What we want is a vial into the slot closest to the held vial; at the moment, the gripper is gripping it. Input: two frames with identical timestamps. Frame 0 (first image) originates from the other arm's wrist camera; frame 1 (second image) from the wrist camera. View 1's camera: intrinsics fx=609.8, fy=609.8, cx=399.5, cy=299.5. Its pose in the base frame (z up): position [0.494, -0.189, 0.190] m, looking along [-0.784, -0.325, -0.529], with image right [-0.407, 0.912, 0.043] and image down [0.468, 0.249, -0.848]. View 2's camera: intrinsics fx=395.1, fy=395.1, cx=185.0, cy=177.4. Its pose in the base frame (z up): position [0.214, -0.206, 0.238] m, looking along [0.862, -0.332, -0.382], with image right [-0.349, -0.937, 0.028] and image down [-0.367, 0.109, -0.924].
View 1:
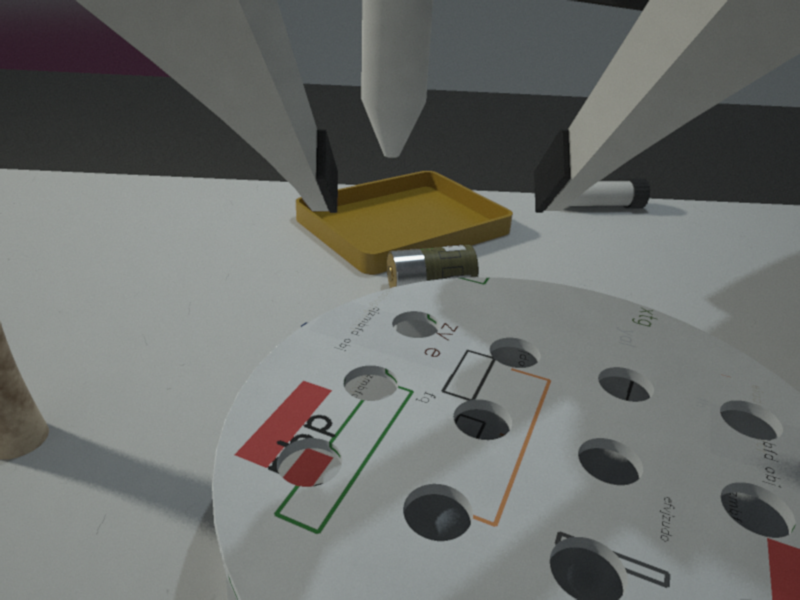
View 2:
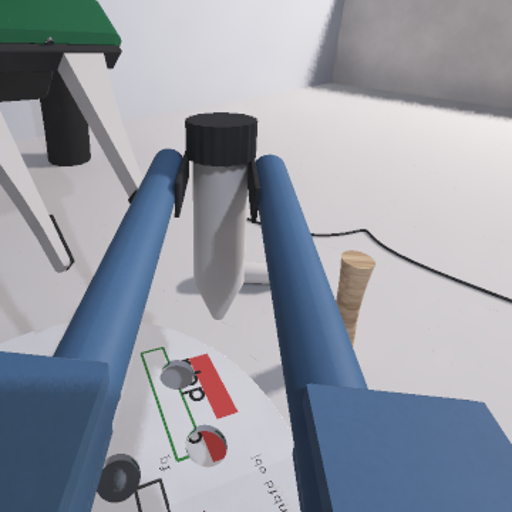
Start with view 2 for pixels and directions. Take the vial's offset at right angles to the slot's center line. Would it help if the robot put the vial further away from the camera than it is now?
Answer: Yes

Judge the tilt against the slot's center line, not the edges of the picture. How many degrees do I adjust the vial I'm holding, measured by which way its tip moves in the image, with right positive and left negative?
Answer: -2.7°

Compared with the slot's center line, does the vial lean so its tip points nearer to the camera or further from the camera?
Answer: Nearer
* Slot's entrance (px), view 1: (370, 382)
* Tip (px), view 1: (391, 154)
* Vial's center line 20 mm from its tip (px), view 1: (394, 89)
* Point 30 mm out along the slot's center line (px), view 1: (372, 316)
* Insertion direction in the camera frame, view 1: [-0.04, 0.85, 0.53]
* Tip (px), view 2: (218, 316)
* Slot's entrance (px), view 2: (206, 444)
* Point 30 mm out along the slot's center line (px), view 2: (209, 402)
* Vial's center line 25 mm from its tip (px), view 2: (218, 261)
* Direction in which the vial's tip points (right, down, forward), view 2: [0.02, 0.94, 0.35]
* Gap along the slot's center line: 87.5 mm
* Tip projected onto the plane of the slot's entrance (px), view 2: (207, 459)
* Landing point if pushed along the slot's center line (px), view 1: (383, 374)
